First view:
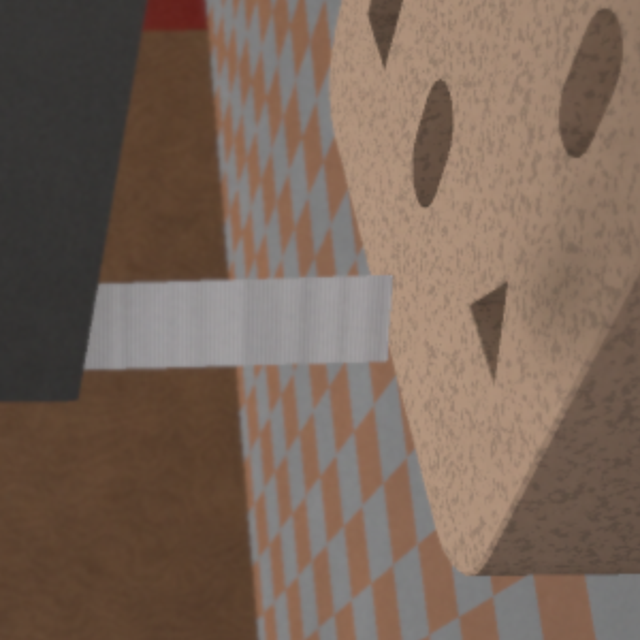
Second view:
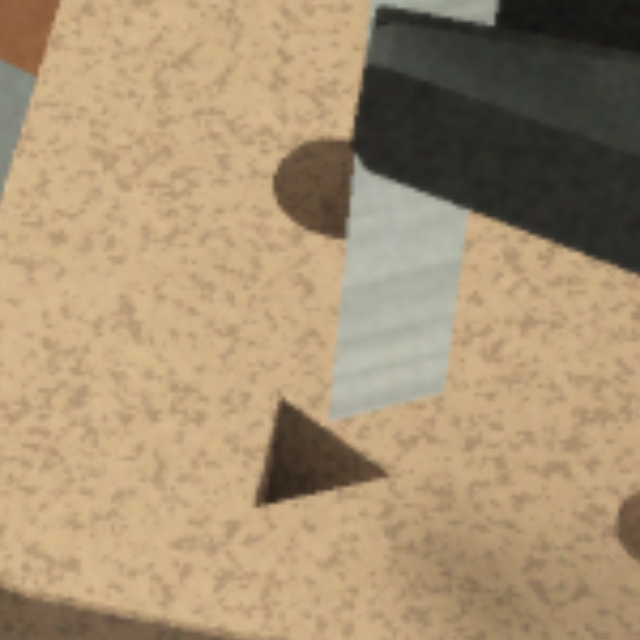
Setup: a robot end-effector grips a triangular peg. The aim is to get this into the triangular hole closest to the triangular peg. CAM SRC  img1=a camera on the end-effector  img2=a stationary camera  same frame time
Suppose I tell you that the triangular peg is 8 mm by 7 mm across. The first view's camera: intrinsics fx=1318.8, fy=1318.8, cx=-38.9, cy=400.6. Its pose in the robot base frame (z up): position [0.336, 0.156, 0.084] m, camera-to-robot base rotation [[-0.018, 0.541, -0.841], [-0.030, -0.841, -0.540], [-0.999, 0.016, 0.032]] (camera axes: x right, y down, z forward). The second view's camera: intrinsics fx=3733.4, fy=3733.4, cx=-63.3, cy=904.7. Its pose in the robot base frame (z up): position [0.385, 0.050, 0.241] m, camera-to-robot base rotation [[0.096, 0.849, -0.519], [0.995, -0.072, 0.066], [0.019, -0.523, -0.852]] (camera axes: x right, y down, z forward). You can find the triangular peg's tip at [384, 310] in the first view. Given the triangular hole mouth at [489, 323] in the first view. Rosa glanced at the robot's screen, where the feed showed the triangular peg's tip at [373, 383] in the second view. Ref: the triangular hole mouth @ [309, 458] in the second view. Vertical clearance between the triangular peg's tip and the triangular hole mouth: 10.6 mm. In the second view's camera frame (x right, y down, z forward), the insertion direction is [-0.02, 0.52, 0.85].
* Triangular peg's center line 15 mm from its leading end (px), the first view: [215, 315]
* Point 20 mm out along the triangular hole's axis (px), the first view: [271, 327]
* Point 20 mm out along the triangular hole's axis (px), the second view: [341, 263]
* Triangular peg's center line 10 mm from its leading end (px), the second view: [385, 277]
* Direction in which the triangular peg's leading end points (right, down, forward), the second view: [0.02, 0.55, 0.83]
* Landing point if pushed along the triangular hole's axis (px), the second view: [355, 482]
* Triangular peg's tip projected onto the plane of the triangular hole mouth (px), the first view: [503, 308]
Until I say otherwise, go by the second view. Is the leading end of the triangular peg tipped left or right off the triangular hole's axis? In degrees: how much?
3 degrees right
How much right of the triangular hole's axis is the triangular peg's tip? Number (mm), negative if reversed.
3
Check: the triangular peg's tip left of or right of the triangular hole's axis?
Right
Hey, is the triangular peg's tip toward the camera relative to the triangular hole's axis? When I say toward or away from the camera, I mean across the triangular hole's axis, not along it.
Yes
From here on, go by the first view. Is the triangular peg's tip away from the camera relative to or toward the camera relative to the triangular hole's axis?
Toward
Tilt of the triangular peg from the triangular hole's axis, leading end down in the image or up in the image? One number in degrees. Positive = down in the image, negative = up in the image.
-1
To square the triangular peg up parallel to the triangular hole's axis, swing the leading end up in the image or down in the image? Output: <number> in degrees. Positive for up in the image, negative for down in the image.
-1
